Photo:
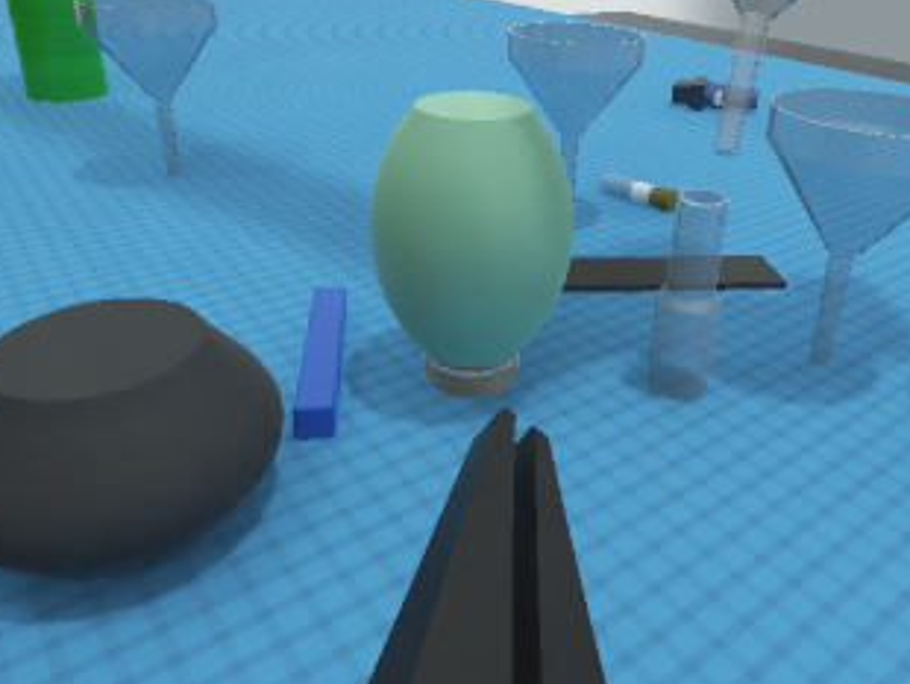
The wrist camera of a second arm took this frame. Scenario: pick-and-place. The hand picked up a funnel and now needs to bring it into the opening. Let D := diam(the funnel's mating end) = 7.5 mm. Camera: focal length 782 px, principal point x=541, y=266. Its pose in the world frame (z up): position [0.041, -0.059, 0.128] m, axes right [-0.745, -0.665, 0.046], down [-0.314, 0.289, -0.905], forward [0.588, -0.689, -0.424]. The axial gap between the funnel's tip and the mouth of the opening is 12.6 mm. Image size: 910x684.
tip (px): x=724, y=152
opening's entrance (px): x=703, y=196
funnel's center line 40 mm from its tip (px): x=758, y=7
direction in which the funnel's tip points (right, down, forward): [-0.24, 0.96, -0.10]
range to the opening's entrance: 21.2 cm
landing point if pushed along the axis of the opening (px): x=717, y=199

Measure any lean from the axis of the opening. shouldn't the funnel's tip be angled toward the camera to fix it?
no

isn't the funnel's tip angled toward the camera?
yes

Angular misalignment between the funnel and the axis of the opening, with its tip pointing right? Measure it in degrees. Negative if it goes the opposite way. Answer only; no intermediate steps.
-5

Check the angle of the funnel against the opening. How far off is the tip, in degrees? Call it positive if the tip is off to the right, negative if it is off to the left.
-5°

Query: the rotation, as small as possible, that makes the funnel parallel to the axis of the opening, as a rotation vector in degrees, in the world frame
[-31, -11, 0]

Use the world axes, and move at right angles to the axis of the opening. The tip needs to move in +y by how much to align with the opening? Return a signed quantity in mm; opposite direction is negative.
0.8

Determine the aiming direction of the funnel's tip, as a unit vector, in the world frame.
[-0.18, 0.51, -0.84]

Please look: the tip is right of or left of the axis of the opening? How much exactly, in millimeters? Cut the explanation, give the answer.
right, 3.8 mm

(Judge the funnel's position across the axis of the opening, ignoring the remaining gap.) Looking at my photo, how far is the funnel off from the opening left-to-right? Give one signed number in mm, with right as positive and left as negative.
+3.8 mm

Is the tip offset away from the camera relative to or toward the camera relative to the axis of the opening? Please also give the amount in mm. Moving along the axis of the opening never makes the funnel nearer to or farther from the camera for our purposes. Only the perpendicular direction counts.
Unclear from this view: probably between 3.0 mm toward and 8.0 mm away. A closer look or another angle would help.

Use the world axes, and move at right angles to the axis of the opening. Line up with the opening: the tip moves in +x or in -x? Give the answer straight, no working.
+x

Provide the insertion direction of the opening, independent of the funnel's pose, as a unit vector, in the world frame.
[0.00, 0.00, -1.00]
